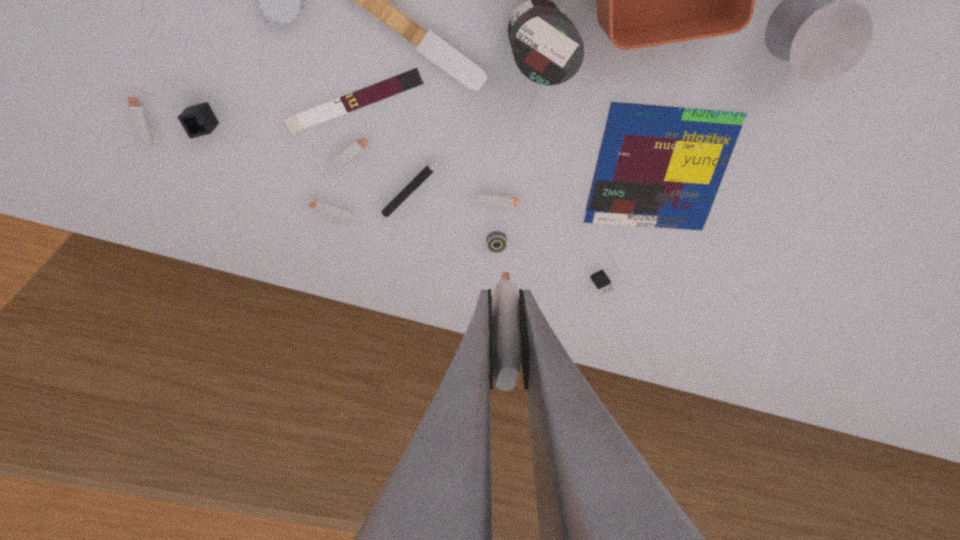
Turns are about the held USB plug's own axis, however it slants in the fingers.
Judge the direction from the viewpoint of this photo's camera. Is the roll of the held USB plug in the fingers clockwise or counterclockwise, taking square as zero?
clockwise

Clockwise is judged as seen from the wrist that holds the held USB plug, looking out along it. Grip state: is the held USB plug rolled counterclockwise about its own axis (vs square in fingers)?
no

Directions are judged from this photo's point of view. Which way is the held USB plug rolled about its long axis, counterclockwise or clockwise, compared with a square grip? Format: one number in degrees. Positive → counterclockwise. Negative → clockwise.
-11.5

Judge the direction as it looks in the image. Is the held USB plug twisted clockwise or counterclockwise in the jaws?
clockwise
